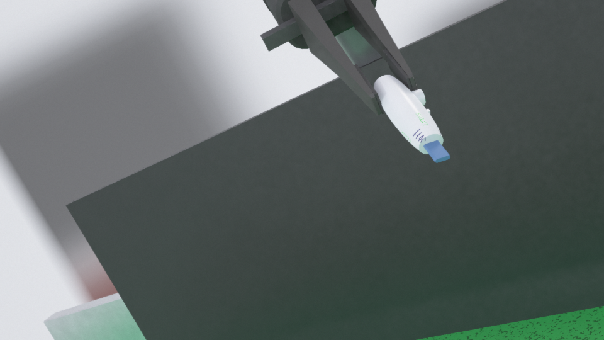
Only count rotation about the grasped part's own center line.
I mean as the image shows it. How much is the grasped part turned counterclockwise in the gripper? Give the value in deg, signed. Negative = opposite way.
-14

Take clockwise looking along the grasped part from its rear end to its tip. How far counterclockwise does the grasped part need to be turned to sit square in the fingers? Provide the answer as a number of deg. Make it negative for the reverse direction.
-14
